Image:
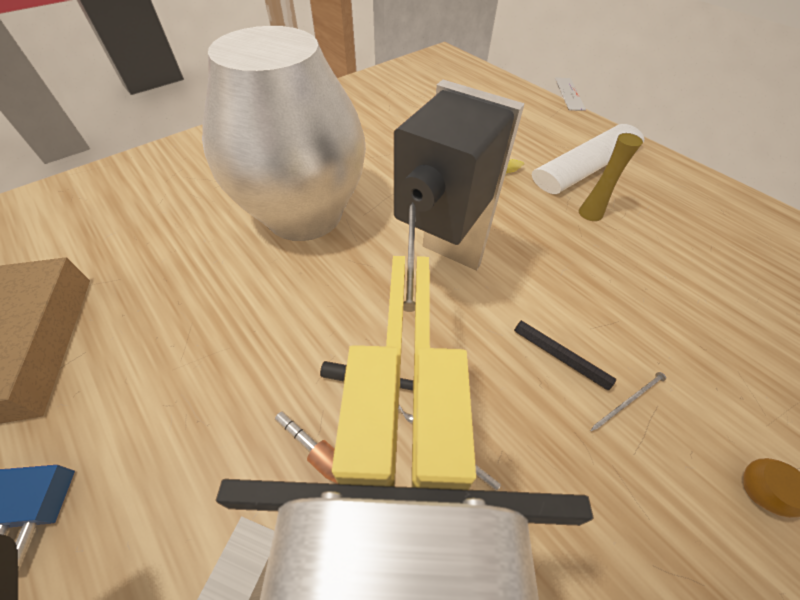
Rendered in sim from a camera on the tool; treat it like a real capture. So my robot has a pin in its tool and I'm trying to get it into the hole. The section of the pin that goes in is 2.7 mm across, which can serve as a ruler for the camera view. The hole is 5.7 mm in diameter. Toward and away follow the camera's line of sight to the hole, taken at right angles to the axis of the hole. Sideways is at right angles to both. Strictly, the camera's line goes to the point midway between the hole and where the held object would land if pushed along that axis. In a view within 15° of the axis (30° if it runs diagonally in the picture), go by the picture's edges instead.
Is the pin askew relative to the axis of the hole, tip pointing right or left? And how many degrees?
left, 23.8°

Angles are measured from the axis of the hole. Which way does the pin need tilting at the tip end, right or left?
Right

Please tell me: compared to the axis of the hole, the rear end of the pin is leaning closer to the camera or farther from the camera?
closer

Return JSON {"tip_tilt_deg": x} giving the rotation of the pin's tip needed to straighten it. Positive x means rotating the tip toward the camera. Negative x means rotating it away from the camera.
{"tip_tilt_deg": 17.8}

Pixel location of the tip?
(412, 202)

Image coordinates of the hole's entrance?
(416, 194)

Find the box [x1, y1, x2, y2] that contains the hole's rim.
[411, 189, 421, 200]

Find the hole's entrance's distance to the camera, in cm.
19.3 cm

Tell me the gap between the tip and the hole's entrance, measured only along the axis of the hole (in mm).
5.8 mm

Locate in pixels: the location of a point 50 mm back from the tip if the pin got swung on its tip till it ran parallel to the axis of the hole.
(350, 269)

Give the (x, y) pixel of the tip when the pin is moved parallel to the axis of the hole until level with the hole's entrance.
(418, 195)
